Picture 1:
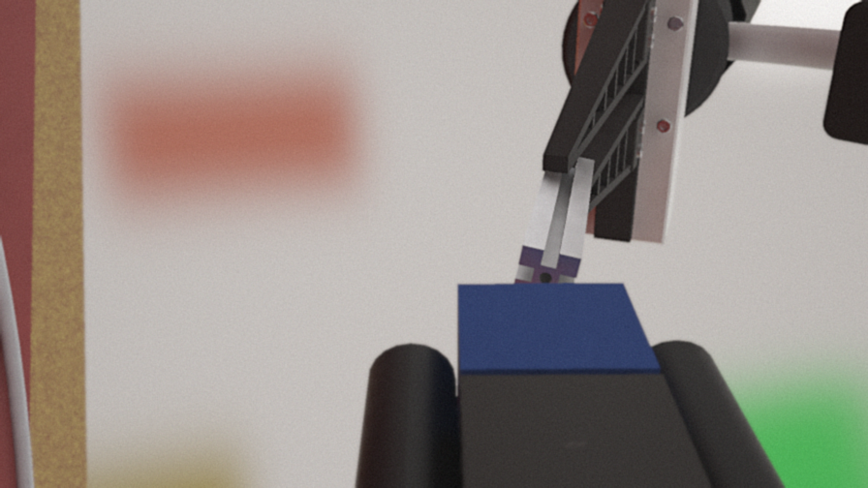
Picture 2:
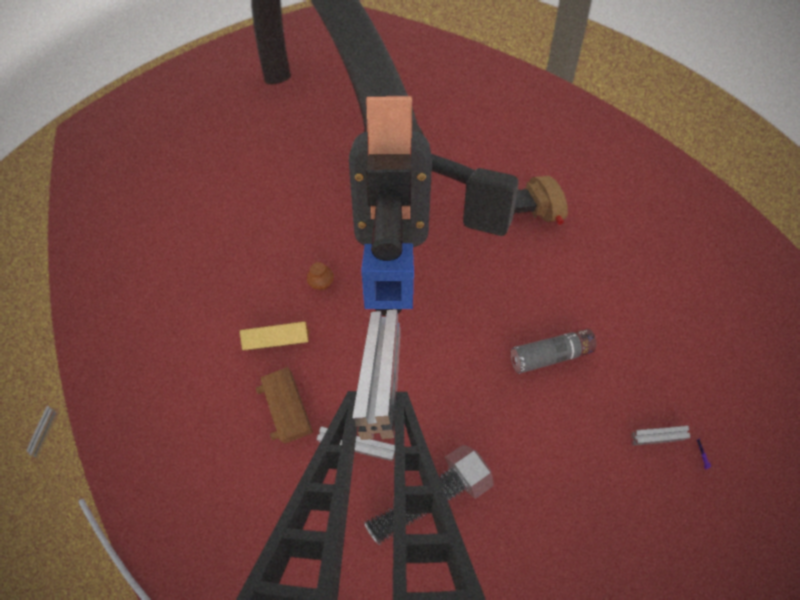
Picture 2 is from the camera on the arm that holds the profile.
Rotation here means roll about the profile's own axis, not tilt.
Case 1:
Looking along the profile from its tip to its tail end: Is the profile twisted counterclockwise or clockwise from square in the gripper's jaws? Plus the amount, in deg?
clockwise, 9 deg
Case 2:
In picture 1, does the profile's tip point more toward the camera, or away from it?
toward
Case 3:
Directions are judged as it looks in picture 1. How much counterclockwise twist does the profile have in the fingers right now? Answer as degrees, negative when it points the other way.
-9
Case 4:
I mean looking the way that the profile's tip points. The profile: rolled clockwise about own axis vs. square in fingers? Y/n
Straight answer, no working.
no
